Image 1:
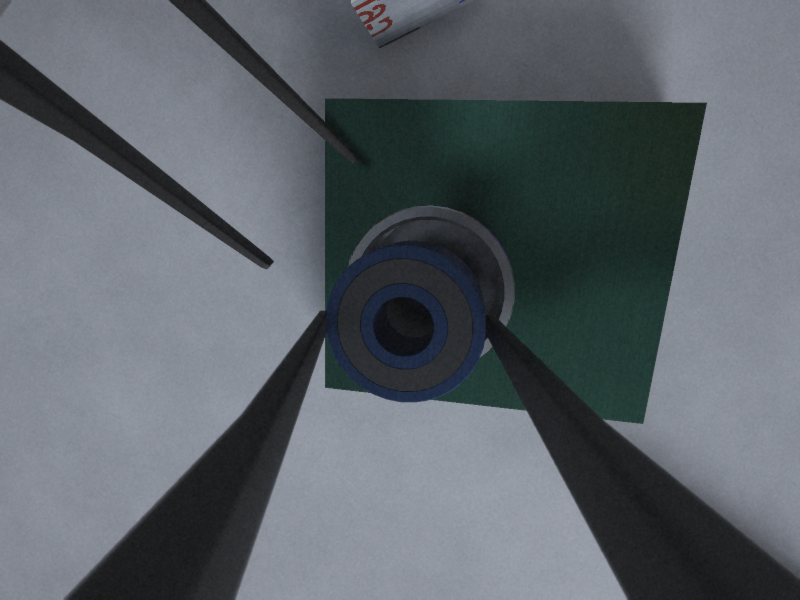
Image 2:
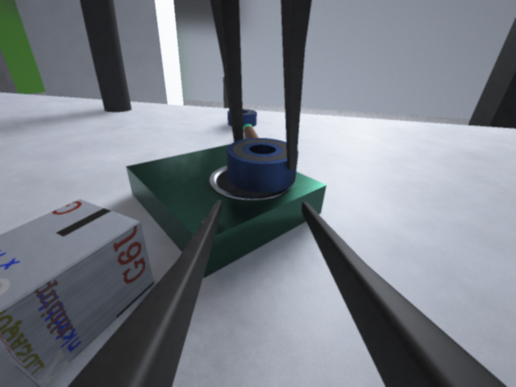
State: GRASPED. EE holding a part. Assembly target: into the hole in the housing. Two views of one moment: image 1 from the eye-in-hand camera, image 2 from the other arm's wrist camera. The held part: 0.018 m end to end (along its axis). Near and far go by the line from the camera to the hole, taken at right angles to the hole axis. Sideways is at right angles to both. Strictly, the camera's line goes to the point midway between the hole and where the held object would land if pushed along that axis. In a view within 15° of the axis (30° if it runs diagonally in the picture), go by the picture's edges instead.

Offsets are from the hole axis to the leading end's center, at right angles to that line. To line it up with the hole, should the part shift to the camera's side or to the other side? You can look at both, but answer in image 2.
the camera's side
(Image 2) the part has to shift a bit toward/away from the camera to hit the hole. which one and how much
toward, 1 mm
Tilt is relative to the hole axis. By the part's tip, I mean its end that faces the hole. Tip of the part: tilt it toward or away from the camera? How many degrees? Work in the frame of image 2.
Toward, 2°
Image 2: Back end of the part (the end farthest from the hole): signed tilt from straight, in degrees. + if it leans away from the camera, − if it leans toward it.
-2°
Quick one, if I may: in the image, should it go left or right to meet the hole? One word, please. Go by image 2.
left
